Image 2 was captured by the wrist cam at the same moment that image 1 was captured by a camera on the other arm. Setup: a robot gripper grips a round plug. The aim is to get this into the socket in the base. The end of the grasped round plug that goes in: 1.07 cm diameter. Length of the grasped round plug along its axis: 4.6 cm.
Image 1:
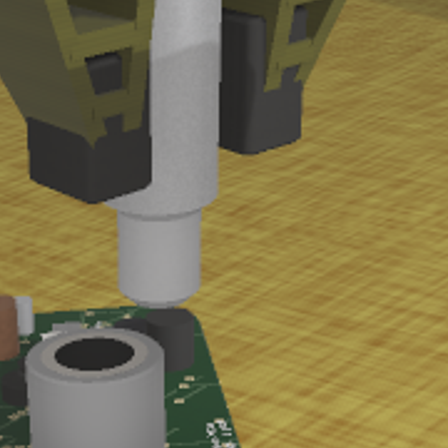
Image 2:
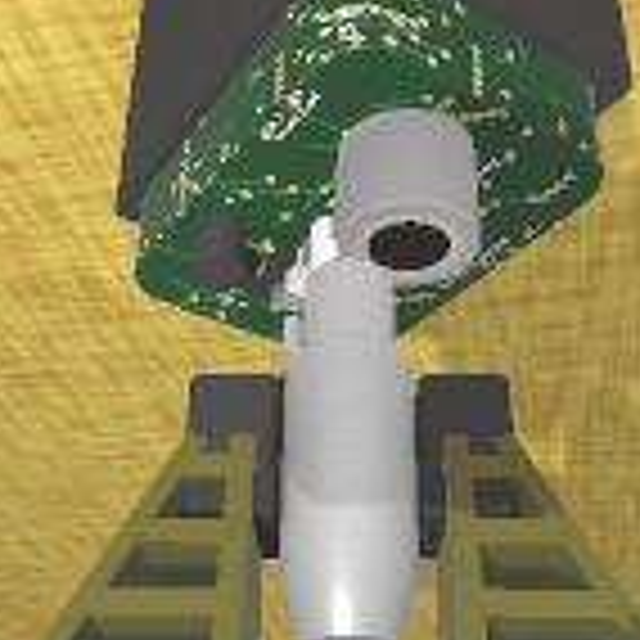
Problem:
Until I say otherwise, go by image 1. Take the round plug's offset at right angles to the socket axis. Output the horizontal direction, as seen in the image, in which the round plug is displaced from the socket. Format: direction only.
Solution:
right
